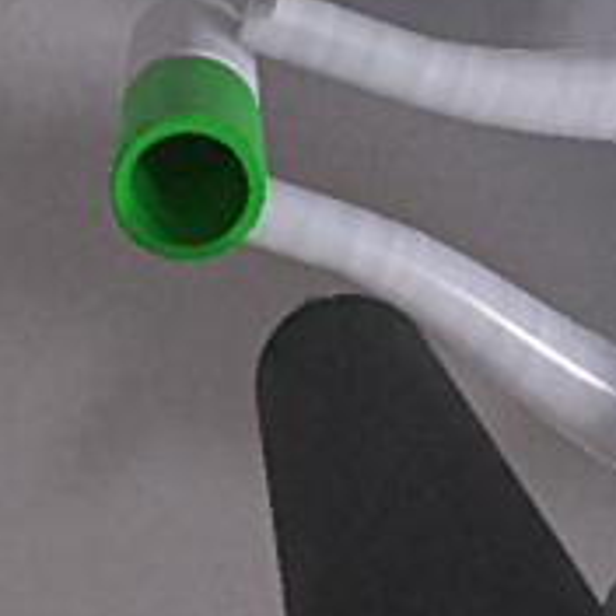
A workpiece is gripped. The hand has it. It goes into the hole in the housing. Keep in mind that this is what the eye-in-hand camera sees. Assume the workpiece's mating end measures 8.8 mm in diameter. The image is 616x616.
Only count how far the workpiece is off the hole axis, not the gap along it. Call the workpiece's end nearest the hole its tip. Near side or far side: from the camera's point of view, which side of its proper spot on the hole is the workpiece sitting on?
Far side
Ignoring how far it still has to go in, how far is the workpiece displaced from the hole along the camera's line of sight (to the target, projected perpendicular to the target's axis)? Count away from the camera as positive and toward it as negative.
+14.1 mm
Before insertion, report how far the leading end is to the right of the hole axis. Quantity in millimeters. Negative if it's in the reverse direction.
10.8
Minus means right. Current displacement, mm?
-10.8 mm
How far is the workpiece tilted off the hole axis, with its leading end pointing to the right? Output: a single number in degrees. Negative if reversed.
-1
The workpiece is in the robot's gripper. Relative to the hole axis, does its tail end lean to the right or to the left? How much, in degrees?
right, 1 degree
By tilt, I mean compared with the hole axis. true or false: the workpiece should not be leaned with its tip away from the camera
true
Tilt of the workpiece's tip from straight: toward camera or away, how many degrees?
Away, 14°
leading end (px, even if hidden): (330, 342)
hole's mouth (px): (188, 190)
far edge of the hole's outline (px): (193, 247)
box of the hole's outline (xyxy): [126, 131, 249, 247]
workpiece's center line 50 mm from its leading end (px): (393, 510)
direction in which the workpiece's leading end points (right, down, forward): [-0.06, -0.03, 1.00]
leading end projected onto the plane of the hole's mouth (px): (329, 336)
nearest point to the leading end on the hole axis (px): (188, 195)
